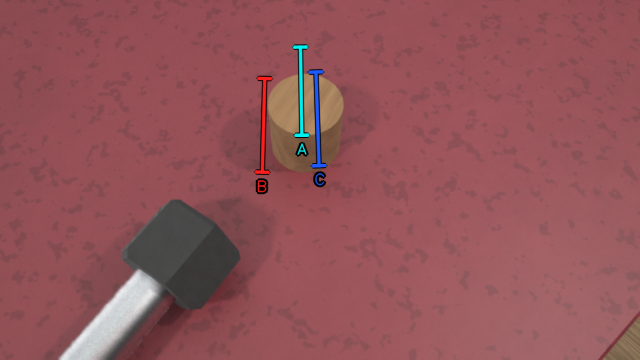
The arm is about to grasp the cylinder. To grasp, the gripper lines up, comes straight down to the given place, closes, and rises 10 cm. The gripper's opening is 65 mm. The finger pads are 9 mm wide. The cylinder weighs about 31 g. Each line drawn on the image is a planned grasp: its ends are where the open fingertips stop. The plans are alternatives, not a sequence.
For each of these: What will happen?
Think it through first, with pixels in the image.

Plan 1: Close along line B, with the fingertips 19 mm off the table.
Open fingertips: (264, 78) and (262, 172)
Way in: clear.
The fingers overlap it by 21 mm from their tips.
They meet a corner or a slope.
That's too steep for friction to hold.
Answer: It slips out as the fingers close.

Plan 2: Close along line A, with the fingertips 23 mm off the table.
Open fingertips: (300, 47) and (301, 135)
Way in: a finger hits the cylinder at (292, 119).
Answer: A finger hits the cylinder on the way in.
